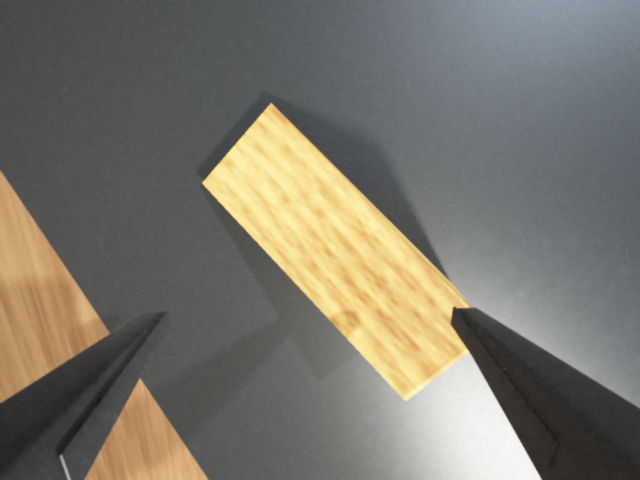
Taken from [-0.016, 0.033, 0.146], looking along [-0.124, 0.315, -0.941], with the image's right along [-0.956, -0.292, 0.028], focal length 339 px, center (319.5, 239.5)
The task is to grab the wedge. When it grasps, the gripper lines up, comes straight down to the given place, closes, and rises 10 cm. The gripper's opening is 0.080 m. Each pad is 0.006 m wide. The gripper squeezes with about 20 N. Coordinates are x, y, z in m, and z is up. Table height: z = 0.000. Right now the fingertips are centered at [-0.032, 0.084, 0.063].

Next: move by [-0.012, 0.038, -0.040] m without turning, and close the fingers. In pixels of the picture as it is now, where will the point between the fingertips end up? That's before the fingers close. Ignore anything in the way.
[311, 346]

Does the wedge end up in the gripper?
No.
